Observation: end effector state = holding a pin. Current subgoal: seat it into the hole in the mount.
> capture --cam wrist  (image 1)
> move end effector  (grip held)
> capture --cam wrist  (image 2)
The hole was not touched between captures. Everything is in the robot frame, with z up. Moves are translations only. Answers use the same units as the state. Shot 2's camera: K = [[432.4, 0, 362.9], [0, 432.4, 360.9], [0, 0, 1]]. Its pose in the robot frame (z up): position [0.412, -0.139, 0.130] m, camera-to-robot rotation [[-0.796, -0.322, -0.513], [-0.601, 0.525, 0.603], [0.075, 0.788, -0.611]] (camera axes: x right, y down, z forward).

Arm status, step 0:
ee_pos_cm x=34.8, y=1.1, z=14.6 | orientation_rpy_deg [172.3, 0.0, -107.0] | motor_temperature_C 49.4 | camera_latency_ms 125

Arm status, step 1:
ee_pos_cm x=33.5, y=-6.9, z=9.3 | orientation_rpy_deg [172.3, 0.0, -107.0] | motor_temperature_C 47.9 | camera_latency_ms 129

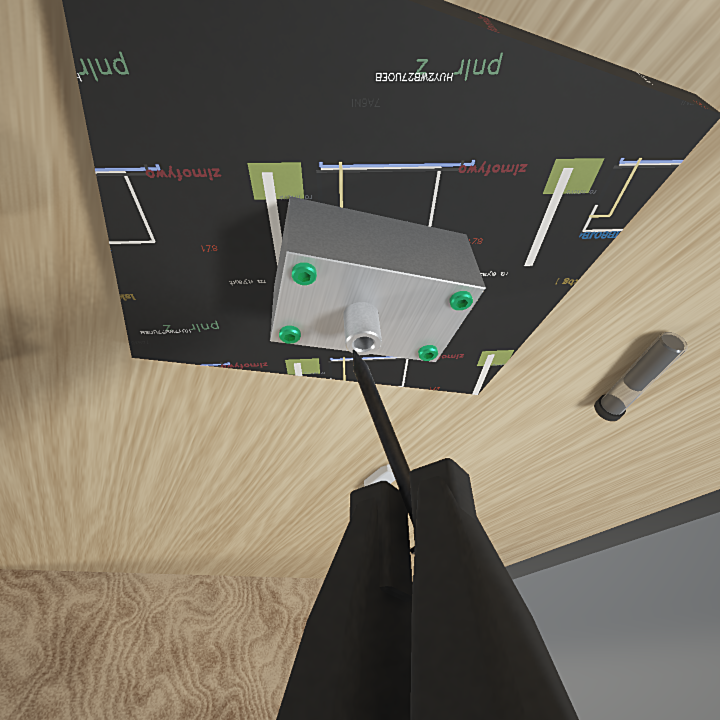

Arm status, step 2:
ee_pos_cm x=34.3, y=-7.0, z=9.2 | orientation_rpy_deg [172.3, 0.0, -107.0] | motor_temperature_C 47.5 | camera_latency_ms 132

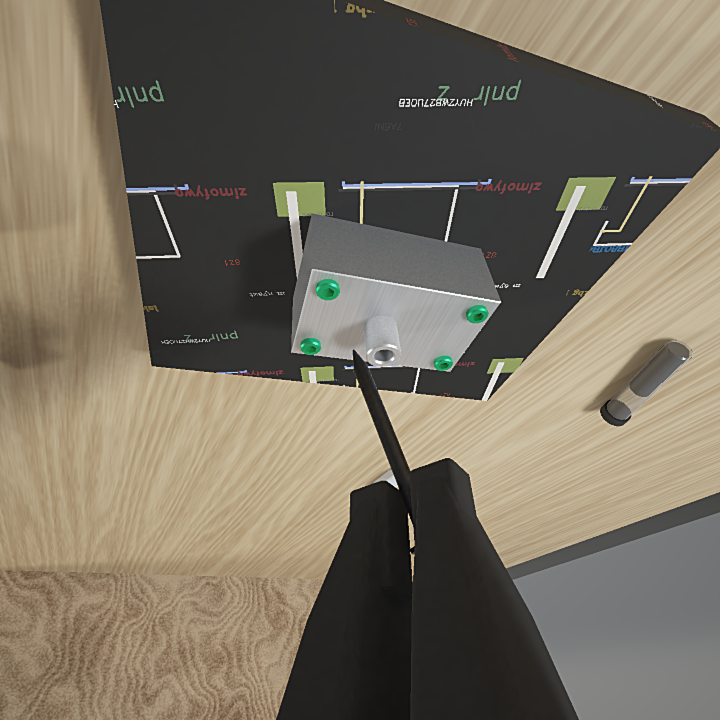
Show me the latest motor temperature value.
47.5 C
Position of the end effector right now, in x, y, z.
x=34.3, y=-7.0, z=9.2
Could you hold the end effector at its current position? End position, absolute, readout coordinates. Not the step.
x=34.3, y=-7.0, z=9.2
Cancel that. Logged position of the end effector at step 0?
x=34.8, y=1.1, z=14.6
